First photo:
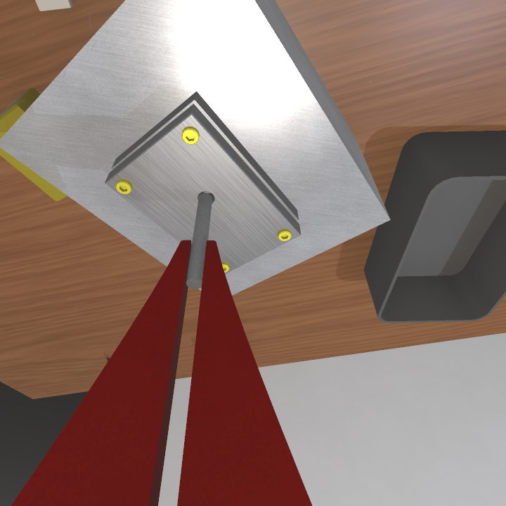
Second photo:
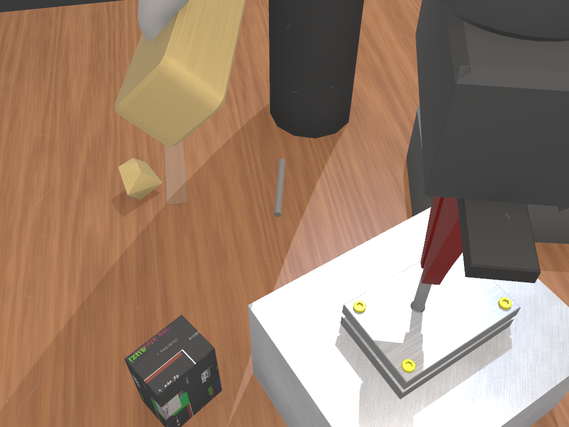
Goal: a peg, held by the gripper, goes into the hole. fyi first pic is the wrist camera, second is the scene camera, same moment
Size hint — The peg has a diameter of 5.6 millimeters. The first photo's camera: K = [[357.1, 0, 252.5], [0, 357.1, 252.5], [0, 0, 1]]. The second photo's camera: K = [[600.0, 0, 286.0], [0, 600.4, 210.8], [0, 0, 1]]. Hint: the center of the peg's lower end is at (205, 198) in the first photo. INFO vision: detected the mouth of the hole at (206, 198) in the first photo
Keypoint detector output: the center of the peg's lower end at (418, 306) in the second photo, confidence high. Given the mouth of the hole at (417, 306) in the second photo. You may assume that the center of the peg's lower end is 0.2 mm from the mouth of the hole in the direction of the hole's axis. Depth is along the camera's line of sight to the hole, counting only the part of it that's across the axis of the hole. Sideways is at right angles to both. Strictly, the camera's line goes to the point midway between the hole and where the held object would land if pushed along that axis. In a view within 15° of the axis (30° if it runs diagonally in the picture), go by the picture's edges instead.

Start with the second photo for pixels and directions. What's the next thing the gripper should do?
It's lined up and straight, so push it straight in.
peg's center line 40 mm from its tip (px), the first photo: (196, 272)
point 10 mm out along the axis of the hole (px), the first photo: (204, 214)
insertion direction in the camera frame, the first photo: [-0.01, -0.72, 0.69]
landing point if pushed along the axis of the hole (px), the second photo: (417, 306)
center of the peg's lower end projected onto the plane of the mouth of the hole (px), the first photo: (205, 198)
